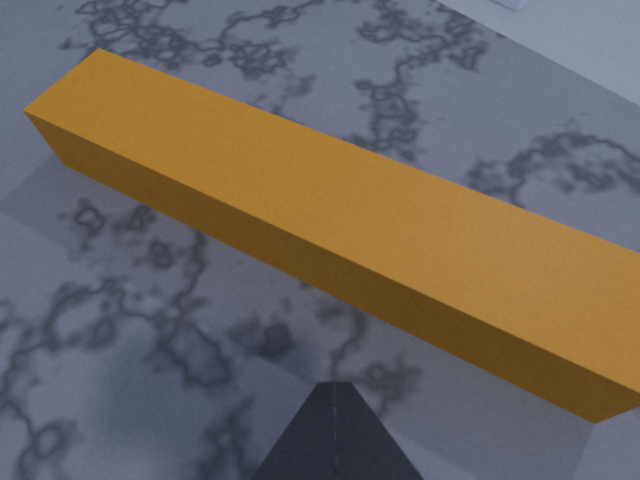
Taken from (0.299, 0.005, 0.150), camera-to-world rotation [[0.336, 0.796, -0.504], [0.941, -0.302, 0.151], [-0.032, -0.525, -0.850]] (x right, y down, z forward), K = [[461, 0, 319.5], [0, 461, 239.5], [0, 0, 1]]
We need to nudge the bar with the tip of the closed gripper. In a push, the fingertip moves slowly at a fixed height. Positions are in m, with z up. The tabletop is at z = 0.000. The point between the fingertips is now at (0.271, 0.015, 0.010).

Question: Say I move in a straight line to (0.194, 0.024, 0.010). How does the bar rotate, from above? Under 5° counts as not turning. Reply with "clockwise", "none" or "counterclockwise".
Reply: none
